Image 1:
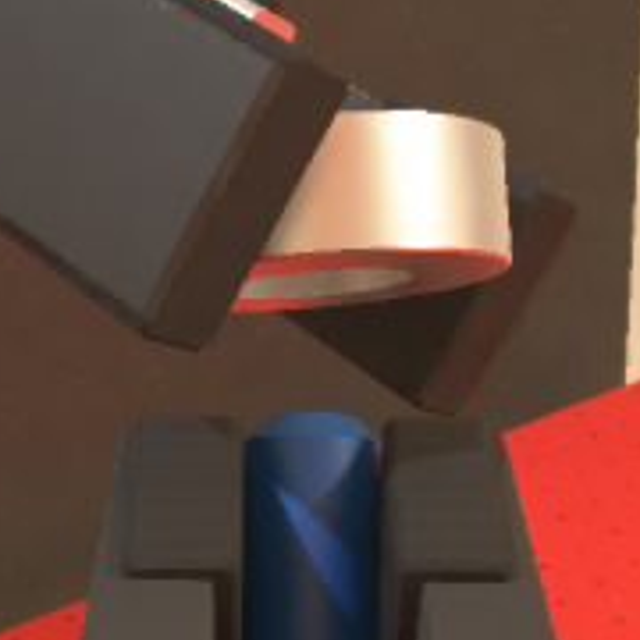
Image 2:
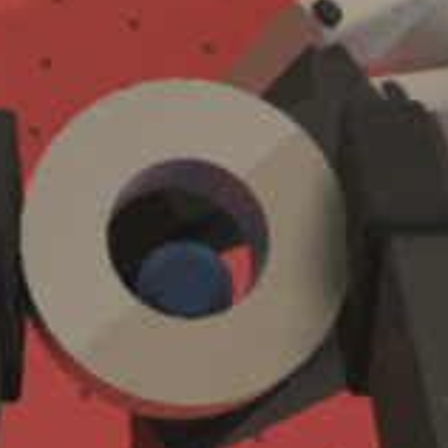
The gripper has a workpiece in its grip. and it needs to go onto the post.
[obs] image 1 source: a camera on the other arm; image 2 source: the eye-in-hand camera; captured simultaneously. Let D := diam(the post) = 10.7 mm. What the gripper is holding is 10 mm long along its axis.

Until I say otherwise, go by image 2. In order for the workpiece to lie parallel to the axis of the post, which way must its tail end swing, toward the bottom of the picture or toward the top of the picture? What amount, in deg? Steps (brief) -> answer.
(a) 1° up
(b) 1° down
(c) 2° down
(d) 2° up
Leading end at (174, 262)
10 mm back along its center line: (188, 237)
If it were straight, that would be at (176, 234)
The difference has a component of 3.1 px toward the bottom of the picture
At about 10.46 px/mm, that's 3.1 / 10.46 = 0.3 mm
Its tail end leans asin(0.3 / 10) = 2° that way, so its leading end points toward the top of the picture
So: d
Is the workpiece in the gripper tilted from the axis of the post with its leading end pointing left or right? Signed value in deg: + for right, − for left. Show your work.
Leading end at (174, 262)
10 mm back along its center line: (188, 237)
If it were straight, that would be at (176, 234)
The difference has a component of 12.0 px right
At about 10.82 px/mm, that's 12.0 / 10.82 = 1.1 mm
Its tail end leans asin(1.1 / 10) = 6° that way, so its leading end points left
So: -6
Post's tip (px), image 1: (311, 418)
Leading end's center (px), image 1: (316, 284)
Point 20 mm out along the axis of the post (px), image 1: (313, 167)
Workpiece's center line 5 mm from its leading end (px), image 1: (311, 221)
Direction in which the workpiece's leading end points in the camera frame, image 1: [0.08, 1.00, 0.01]
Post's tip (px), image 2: (185, 284)
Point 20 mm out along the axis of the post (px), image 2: (191, 231)
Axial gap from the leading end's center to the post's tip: 10.9 mm
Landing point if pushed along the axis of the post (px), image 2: (172, 289)
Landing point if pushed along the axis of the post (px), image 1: (316, 420)
